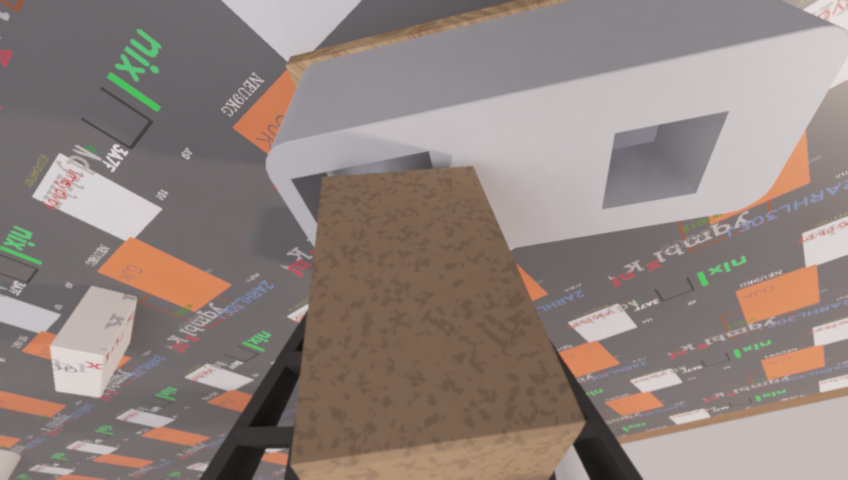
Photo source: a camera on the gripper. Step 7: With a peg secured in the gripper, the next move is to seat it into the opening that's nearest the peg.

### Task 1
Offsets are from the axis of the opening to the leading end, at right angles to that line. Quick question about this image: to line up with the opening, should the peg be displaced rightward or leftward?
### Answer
It should be displaced leftward.

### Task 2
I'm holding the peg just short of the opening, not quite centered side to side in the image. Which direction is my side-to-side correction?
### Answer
Leftward.

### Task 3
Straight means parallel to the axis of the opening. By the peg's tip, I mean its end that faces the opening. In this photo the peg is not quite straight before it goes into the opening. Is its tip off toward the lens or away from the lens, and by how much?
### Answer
Away from the lens, 5°

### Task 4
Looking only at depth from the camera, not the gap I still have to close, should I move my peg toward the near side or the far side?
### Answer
Toward the far side.

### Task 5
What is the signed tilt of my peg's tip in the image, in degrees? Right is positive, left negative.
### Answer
-5°

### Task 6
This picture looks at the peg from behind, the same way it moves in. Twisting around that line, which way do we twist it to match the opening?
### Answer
Counterclockwise.

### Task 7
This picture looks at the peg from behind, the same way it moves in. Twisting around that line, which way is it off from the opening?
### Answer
Clockwise.

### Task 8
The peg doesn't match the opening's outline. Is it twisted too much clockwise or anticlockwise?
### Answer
clockwise
